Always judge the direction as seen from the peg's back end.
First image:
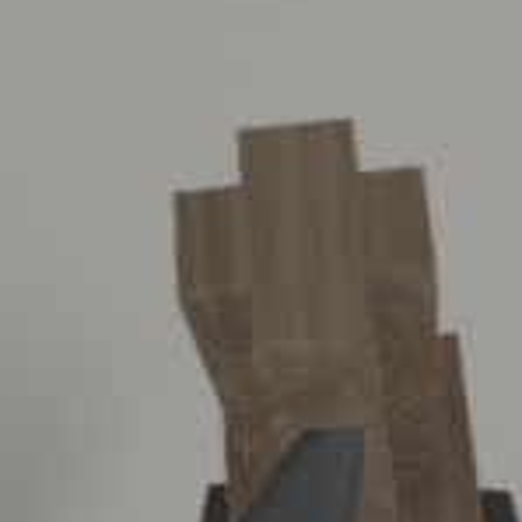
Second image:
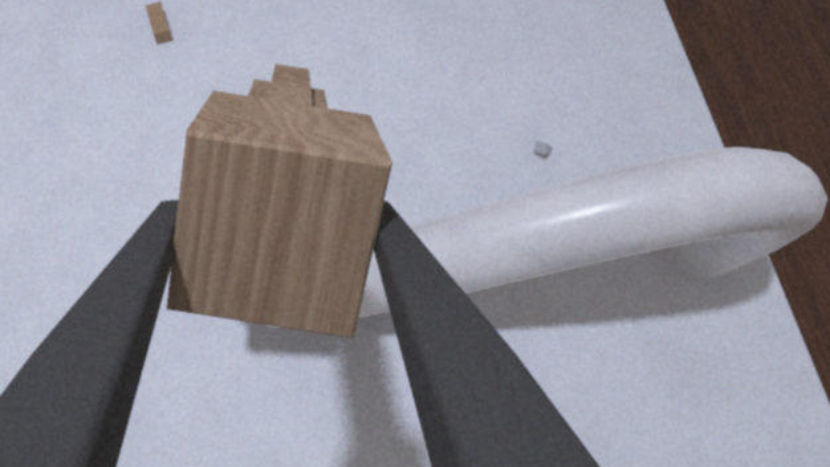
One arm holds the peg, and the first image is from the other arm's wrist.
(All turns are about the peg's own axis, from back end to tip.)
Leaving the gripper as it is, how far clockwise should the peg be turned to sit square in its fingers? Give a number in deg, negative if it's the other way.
-8
